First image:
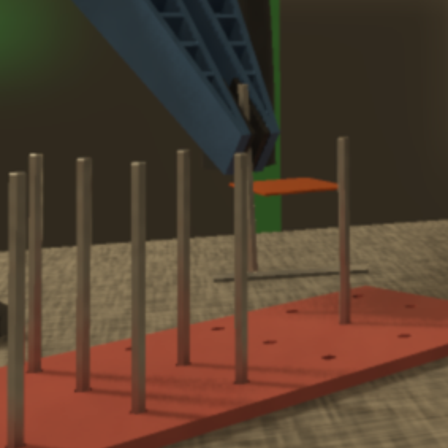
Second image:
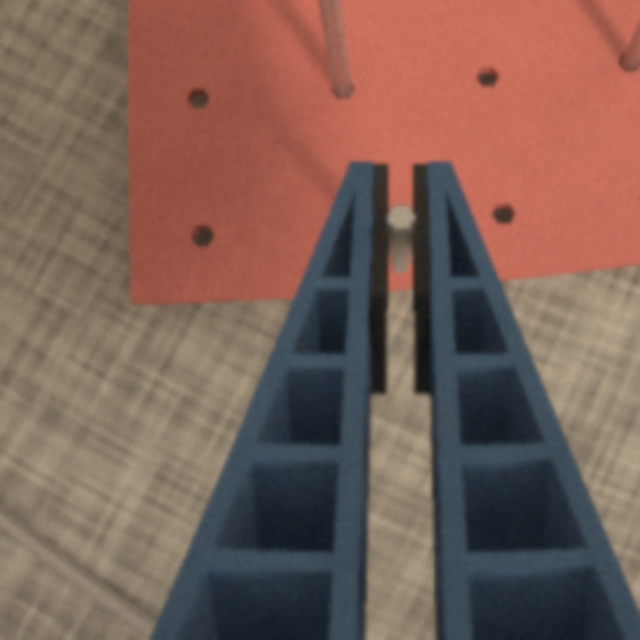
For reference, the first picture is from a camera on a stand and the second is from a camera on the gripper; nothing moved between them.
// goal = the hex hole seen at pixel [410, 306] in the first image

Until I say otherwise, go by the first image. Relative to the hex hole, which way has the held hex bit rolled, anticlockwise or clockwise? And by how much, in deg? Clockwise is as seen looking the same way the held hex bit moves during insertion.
Hard to tell from this view: probably between 14 degrees clockwise and 17 degrees anticlockwise. I'd look again from closer, or from another side.
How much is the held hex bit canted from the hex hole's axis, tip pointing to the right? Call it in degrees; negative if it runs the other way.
3
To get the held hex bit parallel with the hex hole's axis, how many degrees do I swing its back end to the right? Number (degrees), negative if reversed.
3
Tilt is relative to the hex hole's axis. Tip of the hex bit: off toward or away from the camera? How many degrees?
Toward, 4°
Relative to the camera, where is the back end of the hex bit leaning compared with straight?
Away from the camera
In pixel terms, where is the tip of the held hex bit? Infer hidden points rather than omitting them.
(253, 271)
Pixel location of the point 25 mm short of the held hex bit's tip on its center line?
(248, 182)
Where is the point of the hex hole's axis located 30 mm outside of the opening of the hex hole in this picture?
(409, 199)
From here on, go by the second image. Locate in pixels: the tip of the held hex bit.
(400, 264)
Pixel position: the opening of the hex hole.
(198, 98)
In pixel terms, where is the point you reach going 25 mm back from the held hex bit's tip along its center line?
(400, 245)
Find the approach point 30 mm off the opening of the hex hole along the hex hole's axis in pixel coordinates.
(166, 32)
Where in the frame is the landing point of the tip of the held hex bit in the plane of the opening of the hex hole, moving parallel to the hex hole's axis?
(401, 277)
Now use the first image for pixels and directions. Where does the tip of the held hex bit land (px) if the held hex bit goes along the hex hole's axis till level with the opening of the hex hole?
(253, 312)
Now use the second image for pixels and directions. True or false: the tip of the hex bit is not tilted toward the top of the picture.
False
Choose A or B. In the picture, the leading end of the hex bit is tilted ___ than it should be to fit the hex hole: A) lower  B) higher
B
